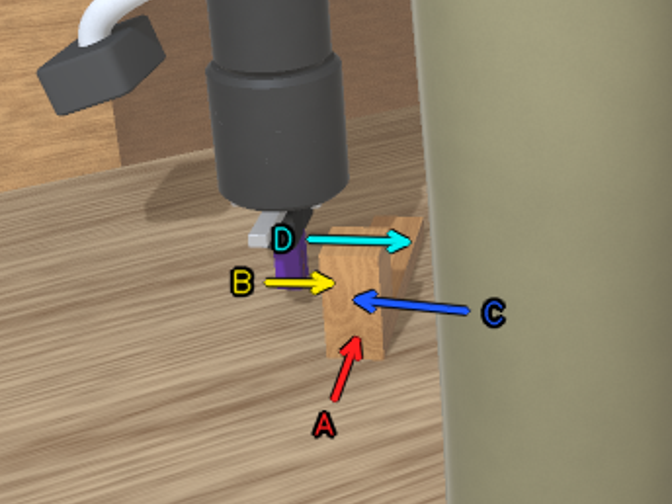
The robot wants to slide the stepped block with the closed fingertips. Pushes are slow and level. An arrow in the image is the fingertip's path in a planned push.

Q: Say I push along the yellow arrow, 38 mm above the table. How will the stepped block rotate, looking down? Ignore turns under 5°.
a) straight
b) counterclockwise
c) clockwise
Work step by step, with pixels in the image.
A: The push goes from [267, 282] to [330, 283].
In the image, it goes mostly right.
The center of mass is at [369, 281]. Projected to the push's height, it's at [367, 241].
The push's line passes below the center of mass.
Pushing right, below the center of mass, turns it counterclockwise.
Answer: b
